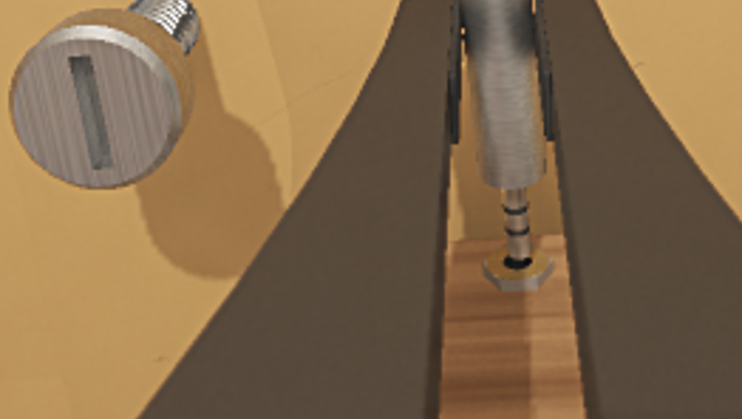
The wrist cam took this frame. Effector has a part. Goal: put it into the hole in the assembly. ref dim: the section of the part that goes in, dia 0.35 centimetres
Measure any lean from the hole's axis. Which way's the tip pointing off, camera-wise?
Away from the camera.

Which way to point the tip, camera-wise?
Toward the camera.
